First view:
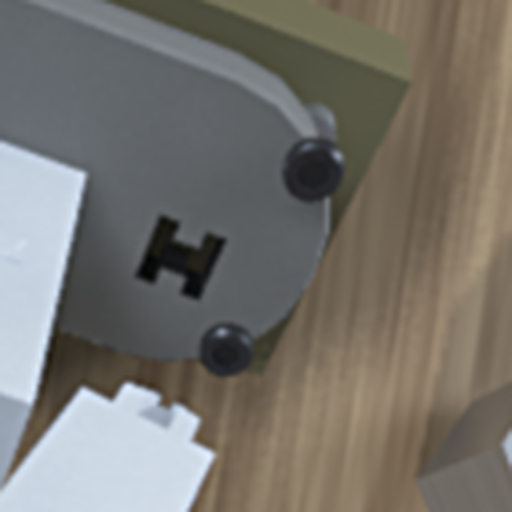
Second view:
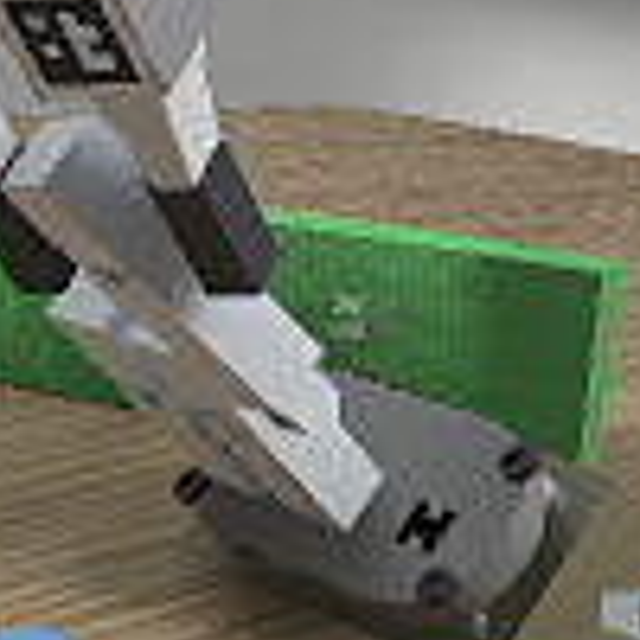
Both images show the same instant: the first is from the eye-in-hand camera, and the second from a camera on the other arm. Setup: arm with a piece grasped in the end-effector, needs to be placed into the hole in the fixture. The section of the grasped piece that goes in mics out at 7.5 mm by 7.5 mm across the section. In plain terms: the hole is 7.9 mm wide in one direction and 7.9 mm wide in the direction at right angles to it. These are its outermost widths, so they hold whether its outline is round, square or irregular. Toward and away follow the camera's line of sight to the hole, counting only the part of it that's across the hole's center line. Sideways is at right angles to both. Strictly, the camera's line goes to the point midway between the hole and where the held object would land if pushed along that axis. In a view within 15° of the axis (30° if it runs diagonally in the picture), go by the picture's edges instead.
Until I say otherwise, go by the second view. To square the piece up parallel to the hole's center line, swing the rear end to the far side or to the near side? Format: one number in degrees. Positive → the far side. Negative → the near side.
-12.8
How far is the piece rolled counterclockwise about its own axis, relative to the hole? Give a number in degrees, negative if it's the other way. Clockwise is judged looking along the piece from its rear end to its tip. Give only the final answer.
0.1
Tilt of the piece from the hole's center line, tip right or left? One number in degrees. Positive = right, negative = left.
4.1
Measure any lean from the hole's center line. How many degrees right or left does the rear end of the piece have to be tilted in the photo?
4.1° right.
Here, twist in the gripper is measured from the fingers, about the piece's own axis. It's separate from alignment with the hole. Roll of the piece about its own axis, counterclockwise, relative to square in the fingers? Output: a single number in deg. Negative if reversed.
-19.8
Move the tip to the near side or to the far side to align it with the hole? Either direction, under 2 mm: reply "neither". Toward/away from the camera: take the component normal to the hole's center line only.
neither
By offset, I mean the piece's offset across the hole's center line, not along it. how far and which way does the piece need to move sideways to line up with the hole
1 mm right
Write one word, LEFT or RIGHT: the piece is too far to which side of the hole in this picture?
LEFT
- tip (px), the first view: (160, 413)
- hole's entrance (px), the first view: (180, 258)
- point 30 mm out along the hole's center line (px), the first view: (162, 404)
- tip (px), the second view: (326, 428)
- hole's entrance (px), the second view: (425, 527)
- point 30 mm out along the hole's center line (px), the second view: (327, 413)
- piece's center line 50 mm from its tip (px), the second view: (80, 188)
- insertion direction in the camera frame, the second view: [0.45, 0.53, 0.72]
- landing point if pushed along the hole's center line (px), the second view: (421, 537)
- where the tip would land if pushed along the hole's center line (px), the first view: (177, 273)
